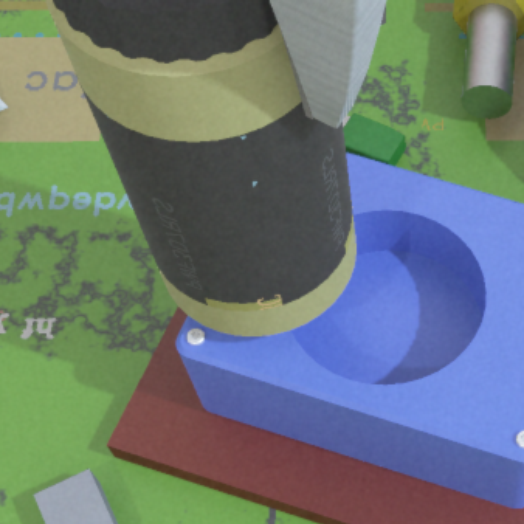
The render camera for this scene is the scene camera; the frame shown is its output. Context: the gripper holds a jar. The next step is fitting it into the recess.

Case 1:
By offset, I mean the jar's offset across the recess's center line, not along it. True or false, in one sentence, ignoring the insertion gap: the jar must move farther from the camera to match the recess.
False, it must not move farther from the camera.

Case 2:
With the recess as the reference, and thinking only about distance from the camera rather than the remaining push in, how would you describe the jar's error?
Further from the camera than the target

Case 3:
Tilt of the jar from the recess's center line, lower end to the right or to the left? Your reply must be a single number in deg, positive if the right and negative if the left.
0

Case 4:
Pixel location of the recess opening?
(385, 294)

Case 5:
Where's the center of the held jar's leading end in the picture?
(260, 254)

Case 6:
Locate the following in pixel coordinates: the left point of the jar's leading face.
(169, 268)

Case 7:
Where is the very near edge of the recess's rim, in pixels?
(403, 383)

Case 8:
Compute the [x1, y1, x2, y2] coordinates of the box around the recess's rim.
[284, 210, 485, 384]

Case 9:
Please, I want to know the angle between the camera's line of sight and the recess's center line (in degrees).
30

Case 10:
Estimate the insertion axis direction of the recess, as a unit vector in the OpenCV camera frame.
[-0.04, 0.44, 0.90]

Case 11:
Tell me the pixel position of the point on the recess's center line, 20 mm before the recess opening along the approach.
(382, 254)

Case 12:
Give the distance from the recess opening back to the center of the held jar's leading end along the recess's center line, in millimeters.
6.3

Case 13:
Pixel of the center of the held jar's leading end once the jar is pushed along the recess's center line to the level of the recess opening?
(263, 267)

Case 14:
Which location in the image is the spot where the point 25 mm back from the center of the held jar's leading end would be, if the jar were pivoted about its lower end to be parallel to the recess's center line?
(246, 201)
